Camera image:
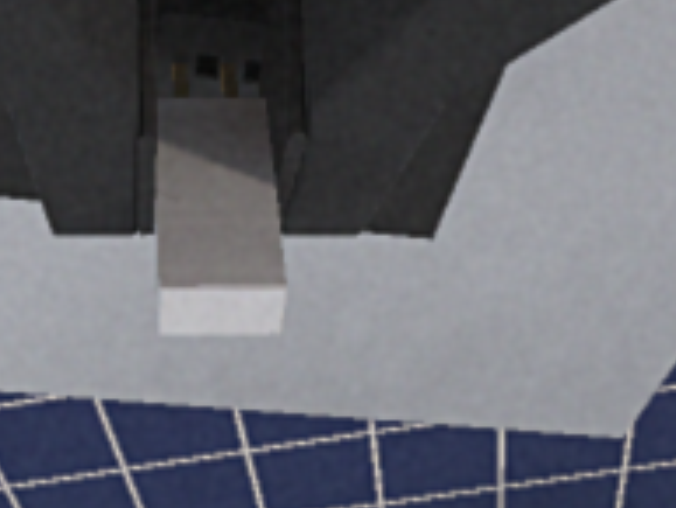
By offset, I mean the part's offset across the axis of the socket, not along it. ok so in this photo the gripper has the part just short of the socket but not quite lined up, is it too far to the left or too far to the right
too far to the left
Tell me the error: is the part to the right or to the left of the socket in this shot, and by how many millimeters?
To the left, 2.9 millimeters
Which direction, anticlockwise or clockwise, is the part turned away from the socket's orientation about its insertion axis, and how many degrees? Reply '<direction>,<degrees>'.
anticlockwise,7
